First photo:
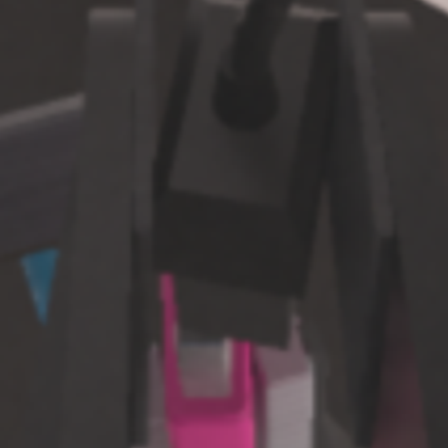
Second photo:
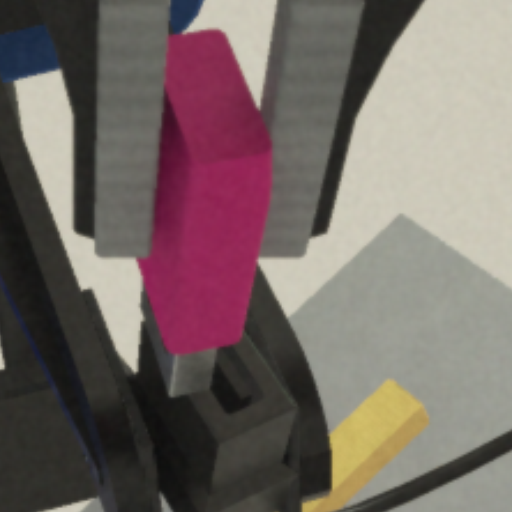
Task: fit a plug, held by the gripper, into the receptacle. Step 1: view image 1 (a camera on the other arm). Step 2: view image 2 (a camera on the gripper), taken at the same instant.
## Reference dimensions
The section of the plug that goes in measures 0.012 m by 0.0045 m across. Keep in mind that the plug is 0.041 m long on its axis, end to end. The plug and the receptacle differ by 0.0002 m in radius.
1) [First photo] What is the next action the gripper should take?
Turn the plug 13° counterclockwise, as seen from its tail end. Shift the plug 5 mm right and 1 mm to the far side. Then slide it straight in.
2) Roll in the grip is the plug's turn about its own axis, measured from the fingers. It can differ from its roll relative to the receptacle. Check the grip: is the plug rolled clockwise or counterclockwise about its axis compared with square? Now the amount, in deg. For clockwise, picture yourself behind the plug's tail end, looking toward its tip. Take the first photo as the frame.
14° counterclockwise
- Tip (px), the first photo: [199, 277]
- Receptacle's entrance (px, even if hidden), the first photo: [250, 246]
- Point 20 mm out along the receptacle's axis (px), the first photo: [253, 337]
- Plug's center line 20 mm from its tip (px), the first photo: [208, 365]
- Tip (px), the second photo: [174, 347]
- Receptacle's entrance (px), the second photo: [217, 362]
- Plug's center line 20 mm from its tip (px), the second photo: [189, 239]
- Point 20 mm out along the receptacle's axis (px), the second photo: [235, 258]
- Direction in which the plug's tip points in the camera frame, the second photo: [-0.02, 0.58, 0.82]
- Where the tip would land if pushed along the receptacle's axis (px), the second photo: [172, 359]
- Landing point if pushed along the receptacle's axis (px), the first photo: [198, 264]
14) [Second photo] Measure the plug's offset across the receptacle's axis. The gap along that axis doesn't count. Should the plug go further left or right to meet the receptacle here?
right
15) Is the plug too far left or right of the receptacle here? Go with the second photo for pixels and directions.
left
